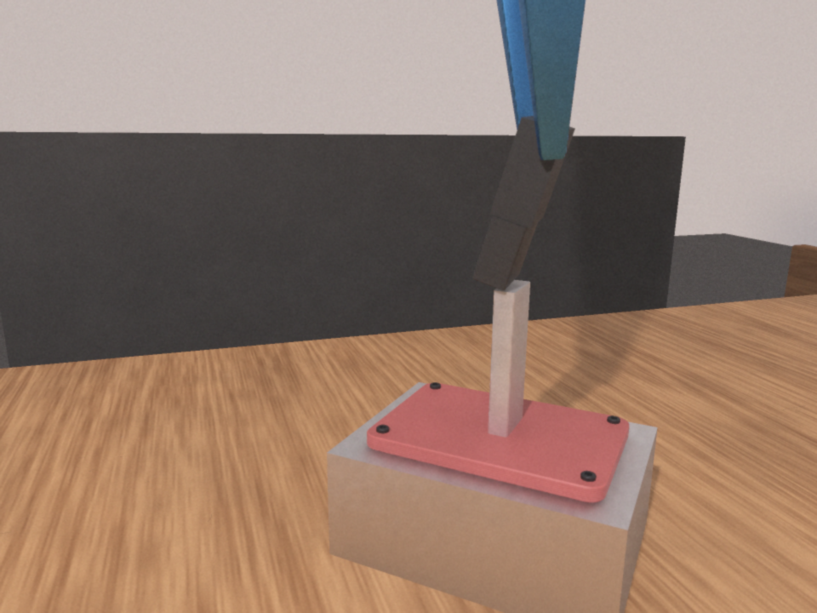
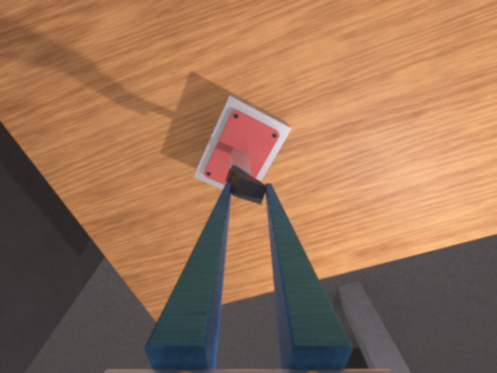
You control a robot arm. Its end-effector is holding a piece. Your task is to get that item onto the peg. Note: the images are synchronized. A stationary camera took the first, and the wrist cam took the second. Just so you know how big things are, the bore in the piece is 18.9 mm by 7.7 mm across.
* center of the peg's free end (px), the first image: (512, 285)
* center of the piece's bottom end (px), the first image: (496, 276)
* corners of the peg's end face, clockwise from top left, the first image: (493, 290), (510, 279), (530, 281), (514, 293)
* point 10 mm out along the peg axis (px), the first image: (514, 256)
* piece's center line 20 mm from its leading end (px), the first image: (515, 220)
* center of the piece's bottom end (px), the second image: (239, 178)
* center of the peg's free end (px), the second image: (240, 171)
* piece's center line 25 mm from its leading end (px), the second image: (244, 184)
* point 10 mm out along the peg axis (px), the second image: (240, 176)
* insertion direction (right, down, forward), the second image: [-0.04, -0.44, 0.90]
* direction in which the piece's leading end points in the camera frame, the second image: [-0.19, -0.20, 0.96]
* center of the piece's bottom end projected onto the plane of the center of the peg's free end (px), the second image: (239, 177)
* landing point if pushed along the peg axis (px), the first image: (495, 285)
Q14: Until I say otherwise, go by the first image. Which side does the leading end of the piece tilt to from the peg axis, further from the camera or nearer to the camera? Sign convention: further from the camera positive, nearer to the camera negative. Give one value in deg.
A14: +6.2
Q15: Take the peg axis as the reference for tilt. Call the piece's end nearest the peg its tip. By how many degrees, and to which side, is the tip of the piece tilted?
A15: 15.8° to the left
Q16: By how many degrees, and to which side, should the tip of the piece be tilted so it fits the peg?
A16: 15.8° to the right
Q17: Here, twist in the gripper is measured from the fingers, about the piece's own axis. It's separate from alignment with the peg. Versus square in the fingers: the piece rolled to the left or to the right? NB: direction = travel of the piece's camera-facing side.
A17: left
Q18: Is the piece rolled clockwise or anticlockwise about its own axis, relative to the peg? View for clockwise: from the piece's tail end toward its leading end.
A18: anticlockwise
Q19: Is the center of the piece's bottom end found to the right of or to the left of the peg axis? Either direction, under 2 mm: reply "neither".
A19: left
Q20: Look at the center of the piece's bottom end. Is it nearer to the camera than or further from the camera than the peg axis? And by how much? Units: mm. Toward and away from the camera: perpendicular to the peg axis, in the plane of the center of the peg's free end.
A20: 0 mm
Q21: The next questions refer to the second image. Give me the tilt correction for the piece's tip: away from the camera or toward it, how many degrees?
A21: Toward the camera, 14.6°
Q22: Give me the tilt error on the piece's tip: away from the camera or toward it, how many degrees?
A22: Away from the camera, 14.6°
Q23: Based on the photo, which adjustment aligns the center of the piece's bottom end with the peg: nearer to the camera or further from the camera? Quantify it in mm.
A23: 5 mm nearer
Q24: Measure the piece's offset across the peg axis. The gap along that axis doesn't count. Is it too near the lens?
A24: No
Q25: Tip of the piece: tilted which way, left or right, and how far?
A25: 8.5° to the left
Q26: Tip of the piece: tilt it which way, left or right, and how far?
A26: 8.5° to the right
